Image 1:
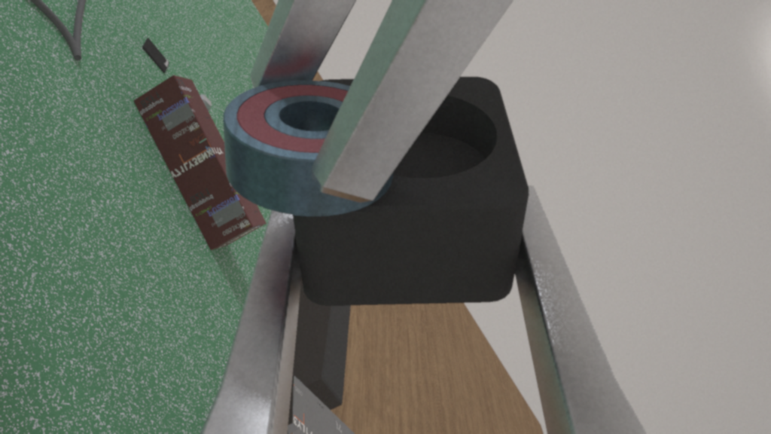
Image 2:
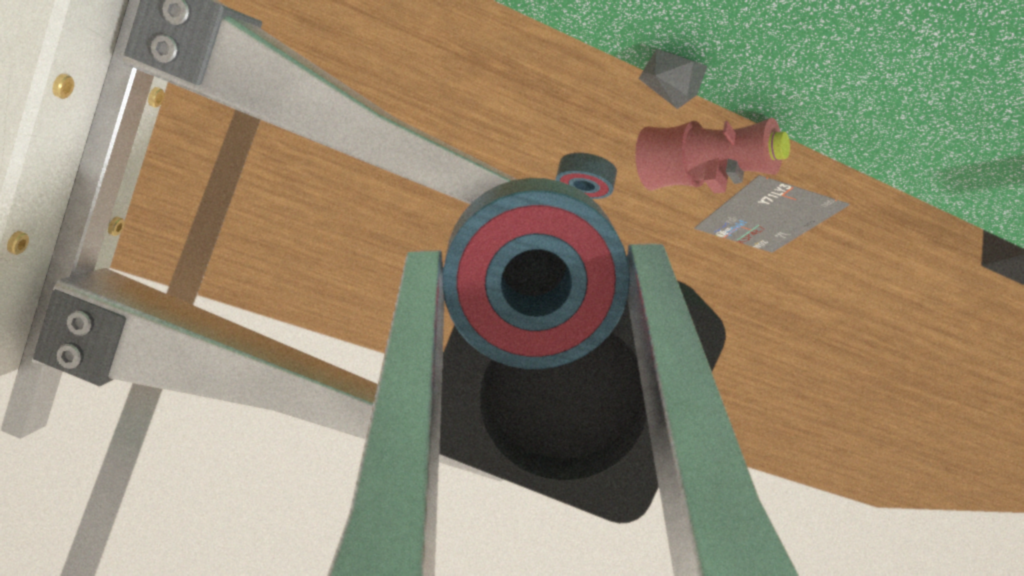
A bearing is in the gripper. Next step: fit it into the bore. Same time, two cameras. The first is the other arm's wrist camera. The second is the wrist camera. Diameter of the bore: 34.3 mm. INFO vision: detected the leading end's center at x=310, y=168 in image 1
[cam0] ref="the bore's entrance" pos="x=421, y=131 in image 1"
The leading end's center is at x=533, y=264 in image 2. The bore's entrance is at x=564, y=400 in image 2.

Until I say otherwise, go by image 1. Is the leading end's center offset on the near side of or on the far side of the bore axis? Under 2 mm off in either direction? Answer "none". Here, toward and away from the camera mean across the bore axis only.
near side

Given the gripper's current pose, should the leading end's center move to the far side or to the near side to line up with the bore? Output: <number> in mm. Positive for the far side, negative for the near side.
15.9

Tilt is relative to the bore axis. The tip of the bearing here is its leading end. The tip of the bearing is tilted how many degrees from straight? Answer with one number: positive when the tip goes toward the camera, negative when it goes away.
+6°

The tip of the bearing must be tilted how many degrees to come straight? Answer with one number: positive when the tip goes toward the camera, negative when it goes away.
-6°

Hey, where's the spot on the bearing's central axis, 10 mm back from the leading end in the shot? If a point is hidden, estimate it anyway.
x=312, y=124

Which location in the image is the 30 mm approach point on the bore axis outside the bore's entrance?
x=425, y=4

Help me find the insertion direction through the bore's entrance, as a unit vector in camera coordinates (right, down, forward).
[0.01, 0.75, 0.67]

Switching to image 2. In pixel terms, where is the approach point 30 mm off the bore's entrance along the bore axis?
x=567, y=455

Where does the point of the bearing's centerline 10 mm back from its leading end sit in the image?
x=535, y=279

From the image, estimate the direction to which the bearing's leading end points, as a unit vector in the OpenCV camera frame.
[-0.02, -0.31, 0.95]

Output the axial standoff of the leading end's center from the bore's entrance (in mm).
2.7 mm

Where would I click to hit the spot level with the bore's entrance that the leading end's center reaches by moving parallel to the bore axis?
x=533, y=262

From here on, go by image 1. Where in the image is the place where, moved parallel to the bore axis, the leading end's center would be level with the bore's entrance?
x=312, y=178

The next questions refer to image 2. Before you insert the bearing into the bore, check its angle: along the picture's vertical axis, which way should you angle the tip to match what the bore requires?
Down

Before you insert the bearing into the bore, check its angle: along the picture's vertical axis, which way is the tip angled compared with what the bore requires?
Up
